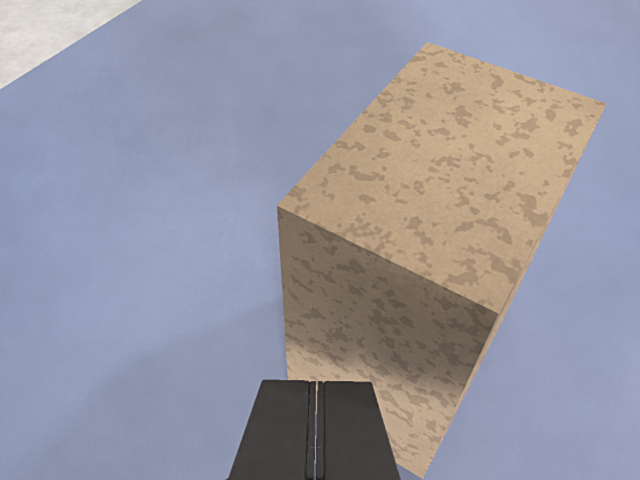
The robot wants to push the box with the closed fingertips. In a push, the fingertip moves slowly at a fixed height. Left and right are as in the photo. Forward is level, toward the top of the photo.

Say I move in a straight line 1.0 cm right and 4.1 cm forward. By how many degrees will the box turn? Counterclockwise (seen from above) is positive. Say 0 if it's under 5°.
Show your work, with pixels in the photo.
The push goes from (316, 418) to (359, 244).
In the photo, it goes mostly up.
The center of mass is at (424, 271). Projected to the push's height, it's at (432, 241).
The push's line passes left of the center of mass.
Pushing up, left of the center of mass, turns it clockwise.
Answer: -16

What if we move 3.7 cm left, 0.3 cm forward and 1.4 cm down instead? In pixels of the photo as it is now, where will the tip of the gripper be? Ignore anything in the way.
(138, 428)
